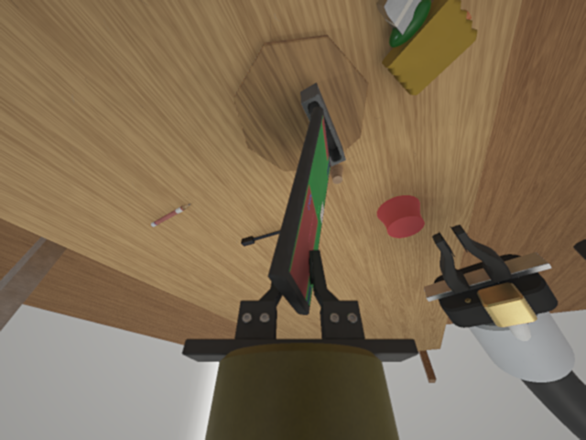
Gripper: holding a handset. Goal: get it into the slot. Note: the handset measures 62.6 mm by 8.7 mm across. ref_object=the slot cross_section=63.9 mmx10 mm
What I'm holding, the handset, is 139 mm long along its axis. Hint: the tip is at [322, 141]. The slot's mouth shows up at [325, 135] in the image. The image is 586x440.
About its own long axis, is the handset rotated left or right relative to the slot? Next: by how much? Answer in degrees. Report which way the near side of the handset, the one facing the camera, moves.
Right, 15°

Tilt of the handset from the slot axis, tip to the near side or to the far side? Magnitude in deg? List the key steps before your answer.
Tip at [322, 141]
50 mm back along its center line: [314, 181]
If it were straight, that would be at [328, 176]
The difference has a component of 2.2 px to the far side
At about 1.05 px/mm, that's 2.2 / 1.05 = 2.1 mm
Its back end leans asin(2.1 / 50) = 2° that way, so its tip points to the near side
So: Near side, 2°

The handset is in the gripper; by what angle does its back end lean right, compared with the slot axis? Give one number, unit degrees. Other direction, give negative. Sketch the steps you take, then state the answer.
Tip at [322, 141]
50 mm back along its center line: [314, 181]
If it were straight, that would be at [328, 176]
The difference has a component of 14.4 px left
At about 1.36 px/mm, that's 14.4 / 1.36 = 10.6 mm
Its back end leans asin(10.6 / 50) = 12° that way, so its tip points right
So: -12

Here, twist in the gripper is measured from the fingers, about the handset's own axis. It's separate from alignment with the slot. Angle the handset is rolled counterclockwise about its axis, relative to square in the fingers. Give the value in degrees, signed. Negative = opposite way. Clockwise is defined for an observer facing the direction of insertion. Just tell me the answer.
13

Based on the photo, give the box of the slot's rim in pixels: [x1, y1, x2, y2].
[307, 101, 340, 162]

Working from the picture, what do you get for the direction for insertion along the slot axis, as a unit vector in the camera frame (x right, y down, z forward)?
[0.00, -0.76, 0.65]

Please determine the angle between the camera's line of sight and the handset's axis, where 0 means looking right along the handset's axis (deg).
35°

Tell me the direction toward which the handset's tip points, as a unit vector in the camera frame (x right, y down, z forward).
[0.19, -0.80, 0.56]

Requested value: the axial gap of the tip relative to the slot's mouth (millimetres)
9.8 mm

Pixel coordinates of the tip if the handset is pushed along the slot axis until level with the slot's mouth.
[321, 135]
